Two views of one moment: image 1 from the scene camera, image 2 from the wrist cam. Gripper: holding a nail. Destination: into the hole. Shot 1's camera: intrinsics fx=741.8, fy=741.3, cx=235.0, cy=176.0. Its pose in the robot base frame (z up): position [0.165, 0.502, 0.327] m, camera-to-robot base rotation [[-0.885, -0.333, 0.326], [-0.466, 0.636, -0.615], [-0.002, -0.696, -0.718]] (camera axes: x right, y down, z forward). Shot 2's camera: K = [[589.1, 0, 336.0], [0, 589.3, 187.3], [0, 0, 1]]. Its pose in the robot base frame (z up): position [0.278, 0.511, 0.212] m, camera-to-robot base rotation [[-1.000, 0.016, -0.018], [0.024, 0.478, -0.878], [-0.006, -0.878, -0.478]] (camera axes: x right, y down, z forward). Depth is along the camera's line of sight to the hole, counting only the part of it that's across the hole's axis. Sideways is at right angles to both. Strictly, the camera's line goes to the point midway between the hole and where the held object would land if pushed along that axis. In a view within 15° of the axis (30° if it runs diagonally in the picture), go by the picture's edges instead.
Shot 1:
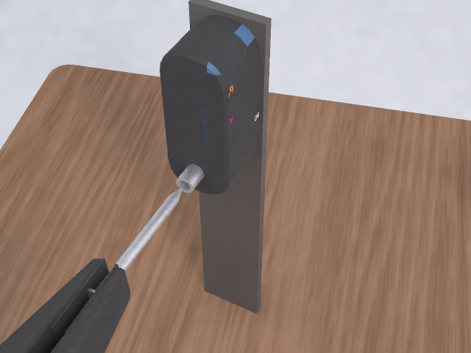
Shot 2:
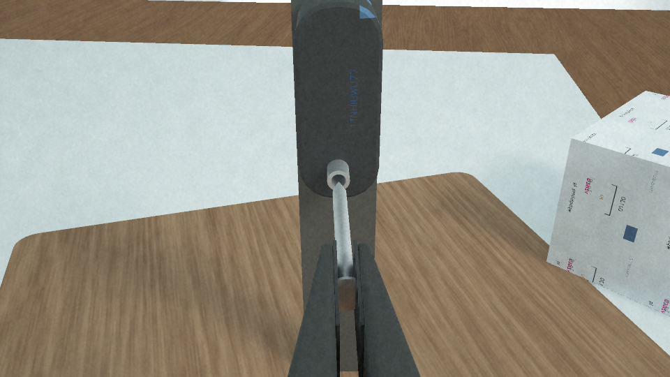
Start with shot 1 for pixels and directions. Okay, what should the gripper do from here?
It's lined up and straight, so slide it straight in.
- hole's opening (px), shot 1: (184, 185)
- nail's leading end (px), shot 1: (182, 187)
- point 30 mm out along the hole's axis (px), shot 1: (141, 239)
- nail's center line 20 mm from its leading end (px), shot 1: (154, 223)
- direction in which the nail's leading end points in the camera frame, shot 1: [0.46, -0.64, 0.62]
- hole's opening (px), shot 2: (338, 180)
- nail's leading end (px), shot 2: (338, 182)
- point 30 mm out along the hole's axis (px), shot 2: (341, 230)
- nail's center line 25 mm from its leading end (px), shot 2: (341, 223)
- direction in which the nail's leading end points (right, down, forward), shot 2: [-0.03, -0.48, 0.88]
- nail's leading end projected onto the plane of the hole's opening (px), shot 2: (338, 180)
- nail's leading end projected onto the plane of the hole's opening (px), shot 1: (184, 185)
